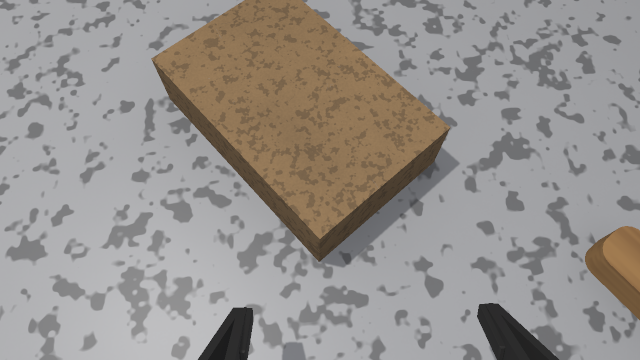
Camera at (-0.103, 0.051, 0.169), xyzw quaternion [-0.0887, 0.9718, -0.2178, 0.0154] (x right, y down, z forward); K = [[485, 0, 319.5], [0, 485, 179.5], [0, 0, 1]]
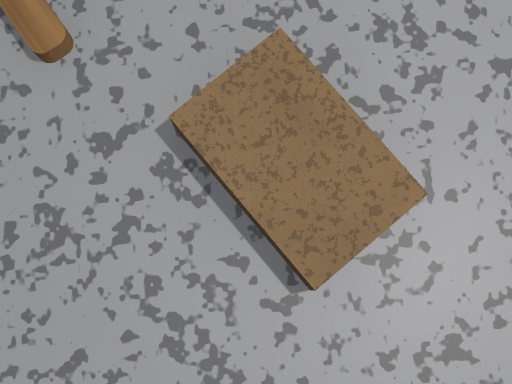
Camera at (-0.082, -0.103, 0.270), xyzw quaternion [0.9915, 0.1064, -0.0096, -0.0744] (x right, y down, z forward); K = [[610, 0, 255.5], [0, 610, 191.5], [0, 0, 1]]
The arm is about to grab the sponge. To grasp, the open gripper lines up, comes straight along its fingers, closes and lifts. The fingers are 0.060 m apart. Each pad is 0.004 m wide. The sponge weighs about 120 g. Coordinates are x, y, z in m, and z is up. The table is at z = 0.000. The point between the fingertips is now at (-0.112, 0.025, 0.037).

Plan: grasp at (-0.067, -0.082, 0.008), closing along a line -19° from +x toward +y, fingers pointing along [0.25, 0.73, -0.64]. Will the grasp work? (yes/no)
no
